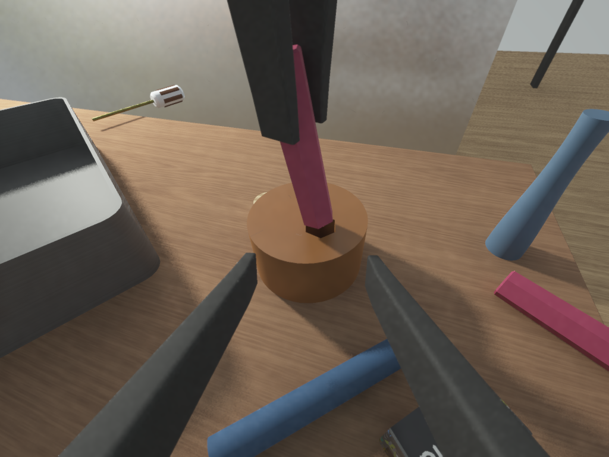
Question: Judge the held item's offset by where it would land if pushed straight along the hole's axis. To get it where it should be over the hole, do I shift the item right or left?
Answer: right
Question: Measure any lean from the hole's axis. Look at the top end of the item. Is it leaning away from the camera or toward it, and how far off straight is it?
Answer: Away from the camera, 3 degrees
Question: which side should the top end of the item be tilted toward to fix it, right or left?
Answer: right
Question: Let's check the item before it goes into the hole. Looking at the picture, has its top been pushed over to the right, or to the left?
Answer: Left
